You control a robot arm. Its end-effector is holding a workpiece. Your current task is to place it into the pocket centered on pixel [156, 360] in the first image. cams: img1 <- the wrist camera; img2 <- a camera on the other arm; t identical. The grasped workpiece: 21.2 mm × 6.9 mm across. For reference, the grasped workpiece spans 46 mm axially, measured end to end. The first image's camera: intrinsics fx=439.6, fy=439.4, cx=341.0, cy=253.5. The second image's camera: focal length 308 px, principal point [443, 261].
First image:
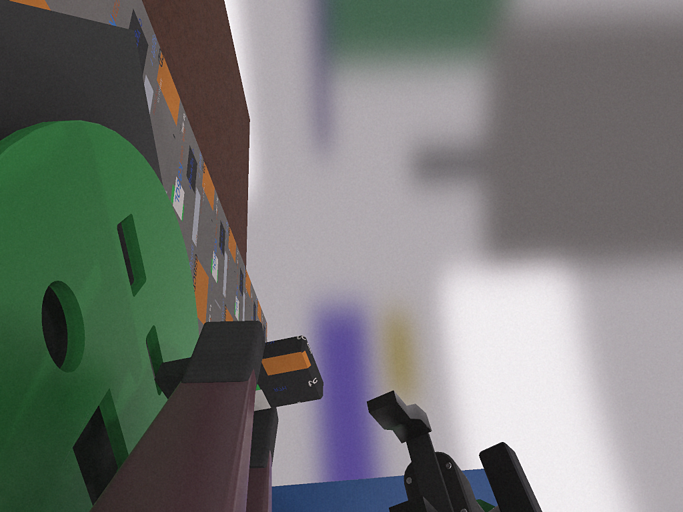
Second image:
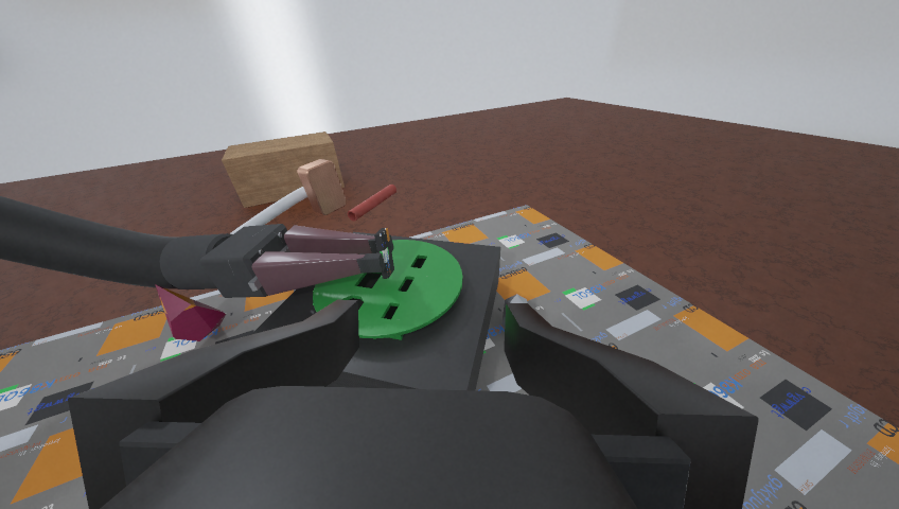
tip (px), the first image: [171, 394]
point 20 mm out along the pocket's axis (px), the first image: [215, 356]
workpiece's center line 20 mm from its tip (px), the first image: [232, 382]
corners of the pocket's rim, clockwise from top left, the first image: [154, 322], [167, 379], [158, 398], [144, 338]
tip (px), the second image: [388, 274]
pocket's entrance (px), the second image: [406, 283]
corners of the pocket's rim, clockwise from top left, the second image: [406, 275], [414, 277], [406, 292], [397, 290]
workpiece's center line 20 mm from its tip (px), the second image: [385, 256]
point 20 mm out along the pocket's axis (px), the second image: [403, 268]
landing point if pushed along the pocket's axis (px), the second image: [390, 281]
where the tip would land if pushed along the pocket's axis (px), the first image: [139, 396]
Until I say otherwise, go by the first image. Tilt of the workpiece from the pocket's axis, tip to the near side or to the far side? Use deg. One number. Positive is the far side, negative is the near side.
12
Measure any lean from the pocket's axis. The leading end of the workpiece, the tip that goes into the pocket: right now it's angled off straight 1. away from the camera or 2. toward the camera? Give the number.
1
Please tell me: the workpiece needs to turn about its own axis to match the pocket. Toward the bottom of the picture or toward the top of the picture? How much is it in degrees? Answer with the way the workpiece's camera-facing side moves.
up, 9°
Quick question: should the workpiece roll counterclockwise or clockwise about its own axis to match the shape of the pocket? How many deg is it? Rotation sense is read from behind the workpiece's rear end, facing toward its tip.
clockwise, 9°
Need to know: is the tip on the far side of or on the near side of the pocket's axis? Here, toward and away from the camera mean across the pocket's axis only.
near side
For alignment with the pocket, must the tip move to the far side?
yes
